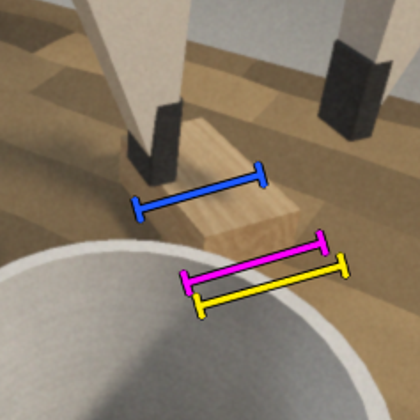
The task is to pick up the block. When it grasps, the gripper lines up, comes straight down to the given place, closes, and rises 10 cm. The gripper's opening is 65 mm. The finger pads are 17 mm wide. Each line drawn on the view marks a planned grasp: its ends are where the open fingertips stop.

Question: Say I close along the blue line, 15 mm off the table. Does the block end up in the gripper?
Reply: Yes
